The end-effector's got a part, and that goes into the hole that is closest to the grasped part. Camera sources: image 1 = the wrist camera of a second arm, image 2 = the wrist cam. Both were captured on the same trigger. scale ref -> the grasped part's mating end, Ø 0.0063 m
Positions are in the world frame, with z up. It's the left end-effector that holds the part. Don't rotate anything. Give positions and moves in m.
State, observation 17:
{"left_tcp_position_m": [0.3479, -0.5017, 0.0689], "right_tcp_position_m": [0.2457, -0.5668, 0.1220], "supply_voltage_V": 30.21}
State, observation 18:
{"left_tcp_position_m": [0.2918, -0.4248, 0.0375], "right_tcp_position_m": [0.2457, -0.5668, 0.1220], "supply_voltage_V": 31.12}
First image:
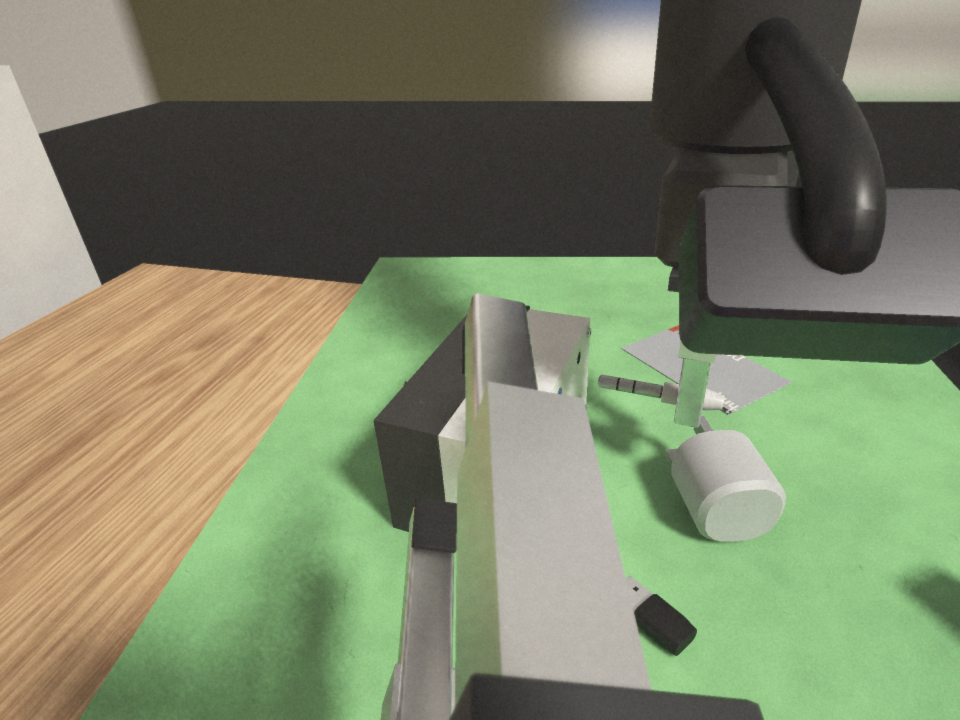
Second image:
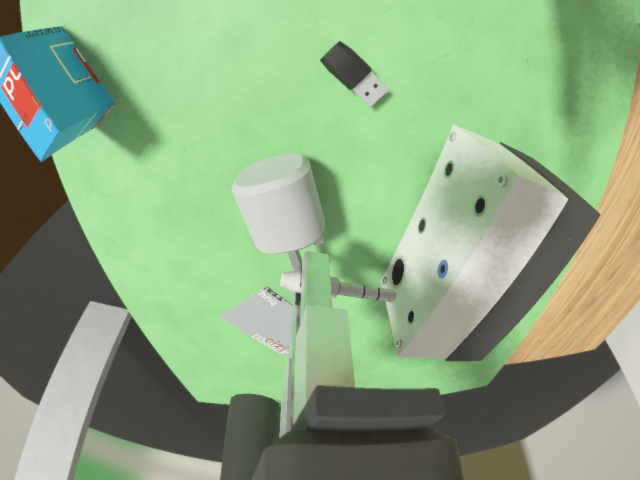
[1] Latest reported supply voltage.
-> 31.12 V
